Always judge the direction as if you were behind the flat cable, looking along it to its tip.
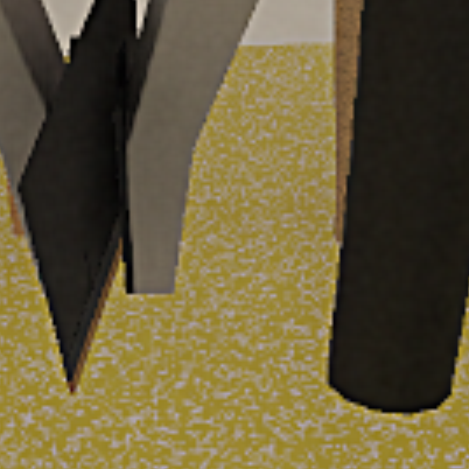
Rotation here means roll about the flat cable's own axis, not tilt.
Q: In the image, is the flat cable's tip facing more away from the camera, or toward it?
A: away
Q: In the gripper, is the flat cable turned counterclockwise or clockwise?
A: clockwise
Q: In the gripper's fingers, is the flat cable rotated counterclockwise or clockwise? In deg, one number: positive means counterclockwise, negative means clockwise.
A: -16
